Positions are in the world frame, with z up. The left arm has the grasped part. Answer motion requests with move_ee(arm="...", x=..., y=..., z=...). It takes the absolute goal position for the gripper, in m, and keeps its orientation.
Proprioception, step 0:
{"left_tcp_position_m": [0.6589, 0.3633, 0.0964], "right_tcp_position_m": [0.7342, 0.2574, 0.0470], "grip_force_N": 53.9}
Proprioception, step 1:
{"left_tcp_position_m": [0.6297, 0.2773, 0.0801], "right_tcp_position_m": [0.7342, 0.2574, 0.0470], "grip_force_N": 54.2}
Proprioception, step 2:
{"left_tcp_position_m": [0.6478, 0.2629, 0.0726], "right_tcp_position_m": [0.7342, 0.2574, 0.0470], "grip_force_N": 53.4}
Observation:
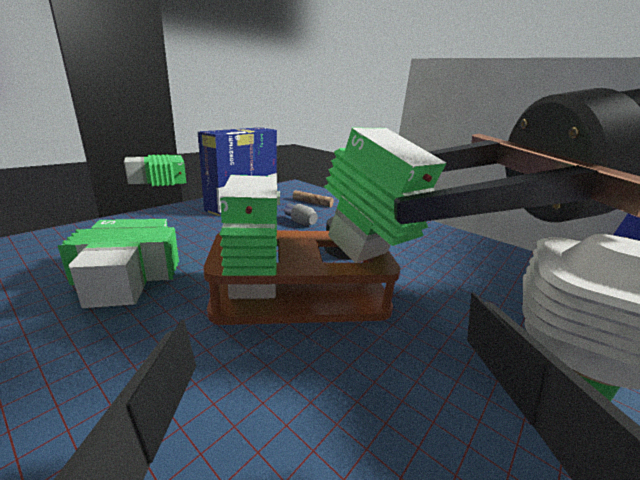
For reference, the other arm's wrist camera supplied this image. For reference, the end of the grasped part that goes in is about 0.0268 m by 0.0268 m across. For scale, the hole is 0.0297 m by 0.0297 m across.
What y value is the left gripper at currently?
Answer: 0.2629 m
